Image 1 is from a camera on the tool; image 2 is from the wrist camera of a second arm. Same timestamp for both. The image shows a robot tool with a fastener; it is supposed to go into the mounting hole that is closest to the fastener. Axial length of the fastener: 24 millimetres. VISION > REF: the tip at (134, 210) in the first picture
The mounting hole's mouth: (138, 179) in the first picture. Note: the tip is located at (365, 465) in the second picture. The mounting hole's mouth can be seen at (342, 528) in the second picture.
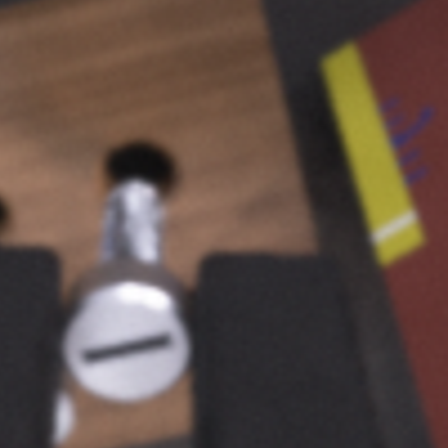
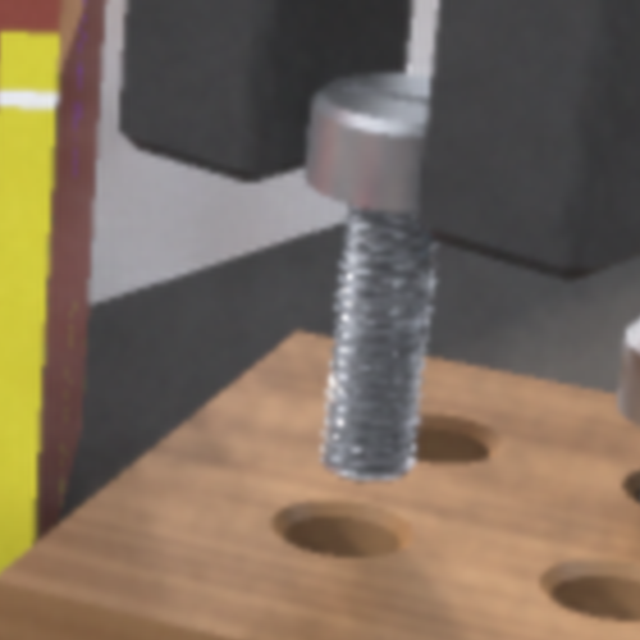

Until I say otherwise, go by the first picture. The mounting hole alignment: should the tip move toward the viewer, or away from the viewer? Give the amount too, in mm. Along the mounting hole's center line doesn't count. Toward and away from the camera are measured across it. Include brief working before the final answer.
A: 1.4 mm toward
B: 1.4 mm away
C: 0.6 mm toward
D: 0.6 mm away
The first picture: tip at (134, 210), mounting hole at (138, 179)
The second picture: tip at (365, 465), mounting hole at (342, 528)
Let g be the gap along the axis, d the offset away from the first picture's camera, and s the offset to the right in the first picture
s ≈ -0.3 mm
In the first picture it looks 3.1 mm out along the axis: 0.45 g + 0.89 d = 3.1
In the second picture it looks 4.1 mm out along the axis: 0.92 g + 0.32 d + 0.23 s = 4.1
Solving: g = 4.0 mm, d = 1.4 mm
=> A

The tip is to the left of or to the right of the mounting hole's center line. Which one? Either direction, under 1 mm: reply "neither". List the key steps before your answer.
Tip at (134, 210), mounting hole at (138, 179)
Gap along the axis ≈ 4.1 mm
Pushed straight in, it lands at (134, 191)
Its miss has a component of 3.3 px to the left
Scale that way ≈ 9.86 px/mm
Offset = 3.3 / 9.86 = 0.3 mm
=> neither

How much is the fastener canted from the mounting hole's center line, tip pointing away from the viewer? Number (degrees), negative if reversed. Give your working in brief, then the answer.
If it were straight, the fastener would be seen about 28° from end-on
It's seen about 28° from end-on
Its rear end leans 28 - 28 = 0°
=> 0
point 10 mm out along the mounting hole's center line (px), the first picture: (137, 227)
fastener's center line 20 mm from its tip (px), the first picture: (128, 320)
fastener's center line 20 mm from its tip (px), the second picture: (399, 167)
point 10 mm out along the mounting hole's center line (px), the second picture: (356, 384)
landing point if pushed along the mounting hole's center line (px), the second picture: (360, 524)
